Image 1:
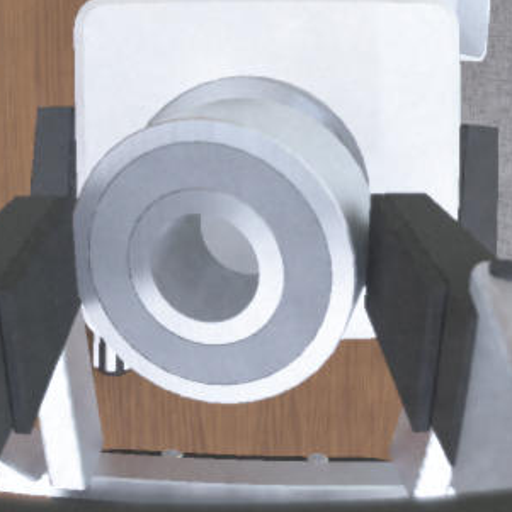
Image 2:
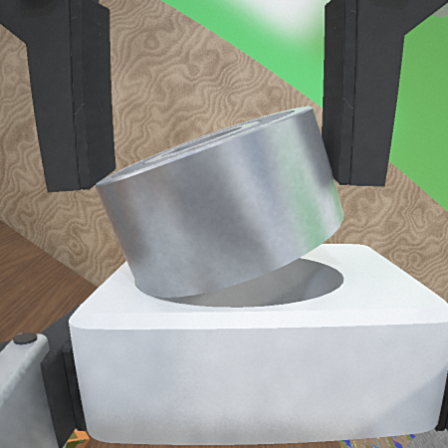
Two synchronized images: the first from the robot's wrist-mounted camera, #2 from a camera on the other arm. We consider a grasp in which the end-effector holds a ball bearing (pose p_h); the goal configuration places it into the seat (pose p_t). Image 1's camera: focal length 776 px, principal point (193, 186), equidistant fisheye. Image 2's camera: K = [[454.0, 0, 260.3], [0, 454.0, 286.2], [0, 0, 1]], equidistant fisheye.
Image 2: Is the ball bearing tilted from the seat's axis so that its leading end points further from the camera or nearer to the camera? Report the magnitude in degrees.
7° further

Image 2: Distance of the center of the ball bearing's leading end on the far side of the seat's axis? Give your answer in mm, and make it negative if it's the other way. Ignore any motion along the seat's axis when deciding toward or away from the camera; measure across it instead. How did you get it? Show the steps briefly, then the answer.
Leading end at (238, 242), seat at (239, 274)
Gap along the axis ≈ 7.2 mm
Pushed straight in, it lands at (238, 278)
Its miss has a component of 4.1 px nearer to the camera
Scale that way ≈ 1.25 px/mm
Offset = 4.1 / 1.25 = 3.3 mm
Answer: -3.3

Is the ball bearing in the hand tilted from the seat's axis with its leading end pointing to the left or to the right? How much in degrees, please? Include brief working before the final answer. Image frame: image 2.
Leading end at (238, 242)
20 mm back along its center line: (202, 144)
If it were straight, that would be at (237, 138)
The difference has a component of 34.3 px to the left
At about 5.41 px/mm, that's 34.3 / 5.41 = 6.3 mm
Its rear end leans asin(6.3 / 20) = 18° that way, so its leading end points to the right
Answer: 18° right

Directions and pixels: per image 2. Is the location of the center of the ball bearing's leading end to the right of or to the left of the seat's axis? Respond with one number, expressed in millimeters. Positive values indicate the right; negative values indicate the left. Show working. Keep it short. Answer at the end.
Leading end at (238, 242), seat at (239, 274)
Gap along the axis ≈ 7.2 mm
Pushed straight in, it lands at (238, 278)
Its miss has a component of 0.6 px to the left
Scale that way ≈ 4.99 px/mm
Offset = 0.6 / 4.99 = 0.1 mm
Answer: -0.1

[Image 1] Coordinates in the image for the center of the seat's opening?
(246, 201)

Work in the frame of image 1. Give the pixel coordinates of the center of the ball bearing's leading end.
(246, 227)

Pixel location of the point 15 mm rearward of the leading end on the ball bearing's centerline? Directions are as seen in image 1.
(216, 256)

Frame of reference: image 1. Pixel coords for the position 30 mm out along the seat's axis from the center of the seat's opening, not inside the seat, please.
(253, 232)

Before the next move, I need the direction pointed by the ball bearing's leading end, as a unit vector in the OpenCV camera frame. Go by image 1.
[0.35, -0.23, 0.91]

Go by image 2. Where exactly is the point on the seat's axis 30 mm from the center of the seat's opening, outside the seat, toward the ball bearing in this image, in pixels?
(238, 125)

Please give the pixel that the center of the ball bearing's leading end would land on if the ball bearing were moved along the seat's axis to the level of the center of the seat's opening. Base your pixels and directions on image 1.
(245, 220)

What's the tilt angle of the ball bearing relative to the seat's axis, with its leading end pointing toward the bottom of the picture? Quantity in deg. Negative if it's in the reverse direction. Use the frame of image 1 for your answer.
-7

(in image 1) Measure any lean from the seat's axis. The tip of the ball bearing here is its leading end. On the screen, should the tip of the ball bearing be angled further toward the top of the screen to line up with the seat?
No
